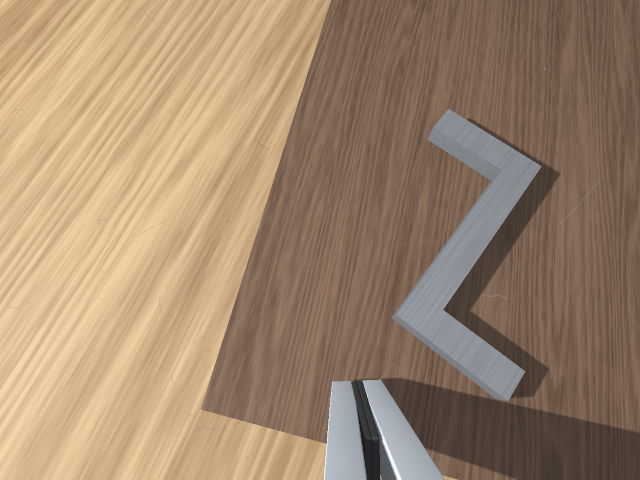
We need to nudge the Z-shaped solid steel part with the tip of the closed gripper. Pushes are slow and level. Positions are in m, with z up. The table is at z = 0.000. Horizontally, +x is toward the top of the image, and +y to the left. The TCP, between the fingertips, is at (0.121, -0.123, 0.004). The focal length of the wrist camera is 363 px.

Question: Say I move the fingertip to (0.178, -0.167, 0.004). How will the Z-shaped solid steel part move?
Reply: It slides along with almost no turn.
